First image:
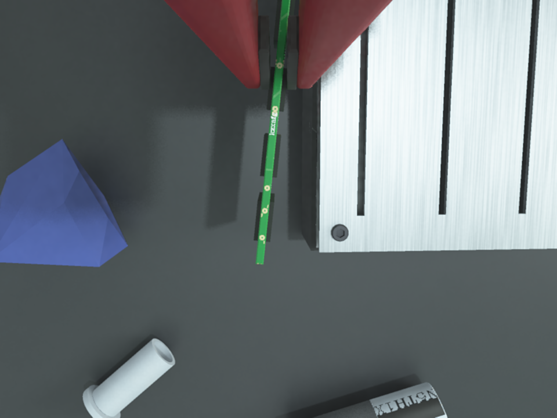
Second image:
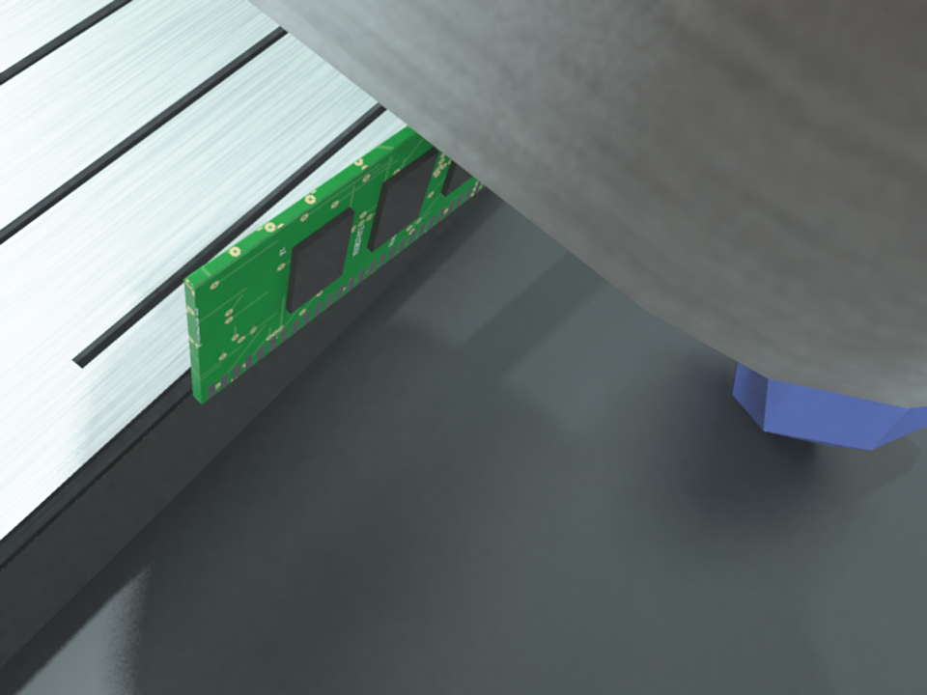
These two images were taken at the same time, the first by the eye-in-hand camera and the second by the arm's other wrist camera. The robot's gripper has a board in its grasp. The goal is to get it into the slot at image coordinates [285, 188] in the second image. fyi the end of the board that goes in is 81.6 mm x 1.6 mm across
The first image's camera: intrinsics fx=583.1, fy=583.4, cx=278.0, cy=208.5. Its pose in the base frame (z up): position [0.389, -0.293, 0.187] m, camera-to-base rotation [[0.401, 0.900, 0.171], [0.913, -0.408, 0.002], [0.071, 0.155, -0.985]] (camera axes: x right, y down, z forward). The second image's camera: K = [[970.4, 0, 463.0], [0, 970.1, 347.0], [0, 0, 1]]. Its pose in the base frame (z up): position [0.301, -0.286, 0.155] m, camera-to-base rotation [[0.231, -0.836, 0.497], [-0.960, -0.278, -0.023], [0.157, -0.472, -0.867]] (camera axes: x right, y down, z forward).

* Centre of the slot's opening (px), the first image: (364, 60)
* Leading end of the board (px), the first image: (279, 73)
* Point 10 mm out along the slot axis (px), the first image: (372, 56)
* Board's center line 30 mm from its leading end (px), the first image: (279, 62)
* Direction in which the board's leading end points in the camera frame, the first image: [0.00, -0.16, 0.99]
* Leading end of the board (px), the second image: (421, 229)
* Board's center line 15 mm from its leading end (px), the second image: (440, 168)
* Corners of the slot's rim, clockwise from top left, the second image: (78, 353), (436, 52), (446, 59), (90, 362)
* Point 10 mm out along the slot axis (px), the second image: (284, 146)
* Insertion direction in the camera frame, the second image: [-0.16, 0.47, 0.87]
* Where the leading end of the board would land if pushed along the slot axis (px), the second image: (415, 256)
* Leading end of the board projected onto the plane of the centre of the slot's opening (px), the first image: (277, 76)
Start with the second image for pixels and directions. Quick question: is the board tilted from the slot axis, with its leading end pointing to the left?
Yes
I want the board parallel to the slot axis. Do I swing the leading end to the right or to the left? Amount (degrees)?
Right, 3°
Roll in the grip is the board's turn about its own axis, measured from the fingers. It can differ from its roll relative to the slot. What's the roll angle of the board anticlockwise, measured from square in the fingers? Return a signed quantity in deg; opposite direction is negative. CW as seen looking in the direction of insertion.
-6
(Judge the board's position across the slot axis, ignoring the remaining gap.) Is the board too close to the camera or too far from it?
Too close
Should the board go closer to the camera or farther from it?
Farther
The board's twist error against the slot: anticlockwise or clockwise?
The twist error is clockwise.
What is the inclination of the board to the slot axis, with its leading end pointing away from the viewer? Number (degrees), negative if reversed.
2
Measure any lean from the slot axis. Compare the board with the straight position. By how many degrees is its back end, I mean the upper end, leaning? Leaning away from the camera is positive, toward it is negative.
-2°
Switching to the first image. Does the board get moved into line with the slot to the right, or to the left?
right
